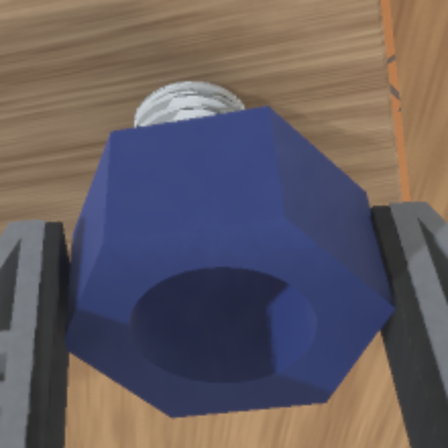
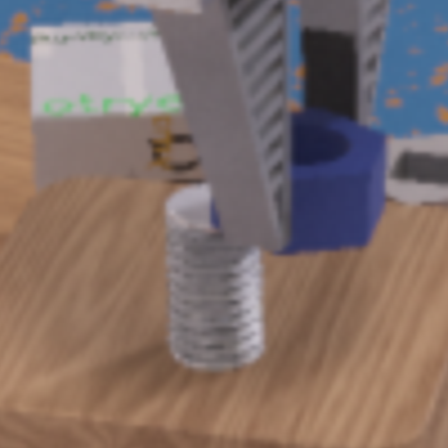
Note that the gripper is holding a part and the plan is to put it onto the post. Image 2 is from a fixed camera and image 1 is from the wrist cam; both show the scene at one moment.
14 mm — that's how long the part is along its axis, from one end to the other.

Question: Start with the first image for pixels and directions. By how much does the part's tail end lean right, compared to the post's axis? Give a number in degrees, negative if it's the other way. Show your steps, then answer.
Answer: Leading end at (214, 211)
10 mm back along its center line: (220, 294)
If it were straight, that would be at (223, 296)
The difference has a component of 3.0 px left
At about 11.06 px/mm, that's 3.0 / 11.06 = 0.3 mm
Its tail end leans asin(0.3 / 10) = 2° that way, so its leading end points right
Answer: -2
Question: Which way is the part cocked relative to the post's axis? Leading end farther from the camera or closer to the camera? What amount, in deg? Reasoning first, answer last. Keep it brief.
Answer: Leading end at (214, 211)
10 mm back along its center line: (220, 294)
If it were straight, that would be at (223, 296)
The difference has a component of 2.4 px closer to the camera
At about 6.76 px/mm, that's 2.4 / 6.76 = 0.4 mm
Its tail end leans asin(0.4 / 10) = 2° that way, so its leading end points farther from the camera
Answer: farther, 2 deg
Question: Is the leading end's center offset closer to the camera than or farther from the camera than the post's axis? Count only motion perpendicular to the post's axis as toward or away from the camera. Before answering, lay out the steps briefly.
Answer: The first image: leading end at (214, 211), post at (204, 299)
The second image: leading end at (297, 218), post at (212, 203)
Let g be the gap along the axis, d the offset away from the first image's camera, and s the offset to the right in the first image
s ≈ 1.9 mm
In the first image it looks -8.3 mm out along the axis: 0.81 g + 0.58 d - 0.01 s = -8.3
In the second image it looks 13.6 mm across the axis (right is positive): -0.93 d - 0.36 s = 13.6
Solving: g = 0.8 mm, d = -15.4 mm
Answer: closer
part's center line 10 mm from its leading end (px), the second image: (299, 163)
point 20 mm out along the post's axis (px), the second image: (209, 95)
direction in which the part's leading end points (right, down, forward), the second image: [0.07, 0.92, 0.39]
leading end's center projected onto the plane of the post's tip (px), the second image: (297, 222)
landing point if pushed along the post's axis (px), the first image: (214, 205)
